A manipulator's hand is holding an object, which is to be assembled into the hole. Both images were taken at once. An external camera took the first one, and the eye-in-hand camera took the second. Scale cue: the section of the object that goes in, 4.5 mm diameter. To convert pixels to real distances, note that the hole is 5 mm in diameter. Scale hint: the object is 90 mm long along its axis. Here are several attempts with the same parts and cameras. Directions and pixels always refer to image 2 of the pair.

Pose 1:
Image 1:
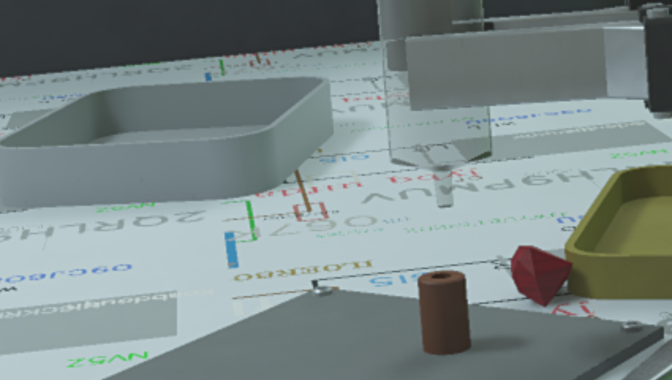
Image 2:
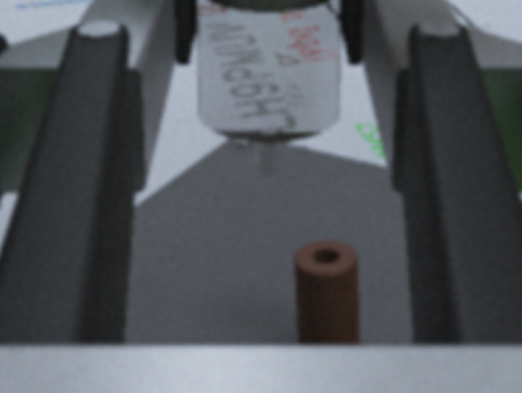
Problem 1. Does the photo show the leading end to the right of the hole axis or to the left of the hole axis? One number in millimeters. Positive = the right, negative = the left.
-9
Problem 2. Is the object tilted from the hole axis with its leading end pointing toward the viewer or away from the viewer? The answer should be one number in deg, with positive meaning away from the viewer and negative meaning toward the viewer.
0
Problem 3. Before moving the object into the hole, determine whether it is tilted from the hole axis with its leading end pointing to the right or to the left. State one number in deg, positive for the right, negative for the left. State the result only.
-3
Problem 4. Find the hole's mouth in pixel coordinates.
(325, 256)
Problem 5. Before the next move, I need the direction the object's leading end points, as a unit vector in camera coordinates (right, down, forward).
[0.00, 0.95, 0.31]

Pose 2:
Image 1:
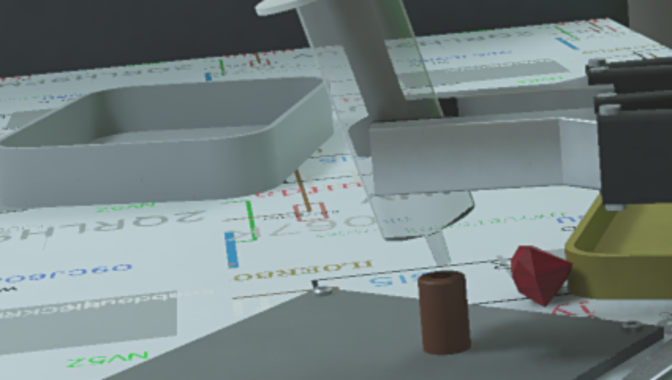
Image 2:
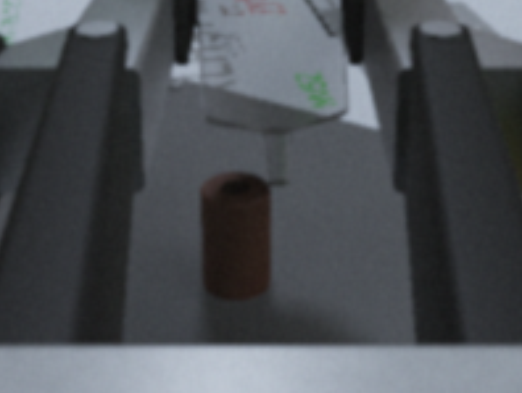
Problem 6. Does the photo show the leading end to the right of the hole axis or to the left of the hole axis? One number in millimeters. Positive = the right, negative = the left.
+7
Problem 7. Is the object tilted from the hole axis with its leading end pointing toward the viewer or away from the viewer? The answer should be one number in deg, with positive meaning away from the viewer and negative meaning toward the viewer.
-15
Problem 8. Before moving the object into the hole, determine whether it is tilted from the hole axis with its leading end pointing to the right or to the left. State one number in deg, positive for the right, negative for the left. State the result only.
+3
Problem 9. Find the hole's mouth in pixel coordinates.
(235, 187)
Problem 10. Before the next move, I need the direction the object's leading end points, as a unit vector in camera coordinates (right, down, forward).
[0.06, 1.00, 0.06]

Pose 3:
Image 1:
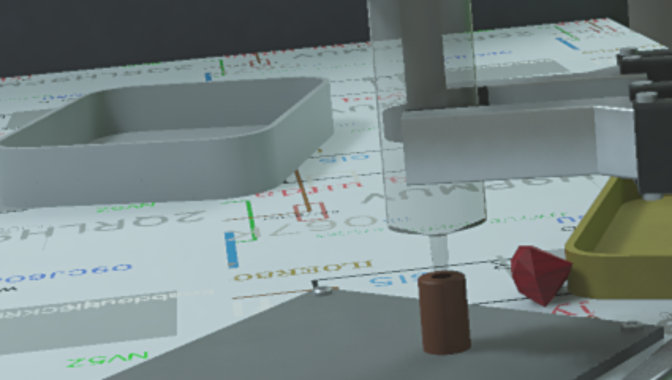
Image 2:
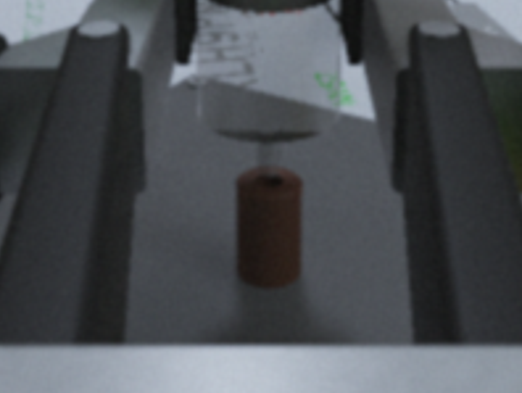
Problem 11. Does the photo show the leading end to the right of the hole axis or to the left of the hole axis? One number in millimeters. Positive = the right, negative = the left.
0
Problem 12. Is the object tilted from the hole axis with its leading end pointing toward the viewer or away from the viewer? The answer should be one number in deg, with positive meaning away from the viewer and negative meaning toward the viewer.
0
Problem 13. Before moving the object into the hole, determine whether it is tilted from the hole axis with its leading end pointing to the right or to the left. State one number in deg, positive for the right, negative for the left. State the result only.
0
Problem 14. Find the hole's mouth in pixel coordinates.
(268, 180)
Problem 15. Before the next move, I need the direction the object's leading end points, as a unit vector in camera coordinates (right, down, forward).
[0.00, 0.95, 0.31]
